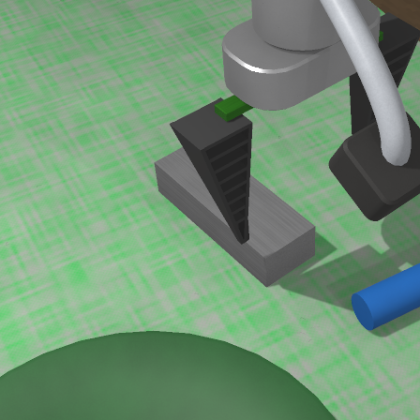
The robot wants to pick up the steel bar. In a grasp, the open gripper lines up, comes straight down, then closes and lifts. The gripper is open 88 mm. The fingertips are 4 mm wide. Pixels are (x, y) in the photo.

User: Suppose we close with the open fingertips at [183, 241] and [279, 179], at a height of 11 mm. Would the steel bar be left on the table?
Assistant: No.
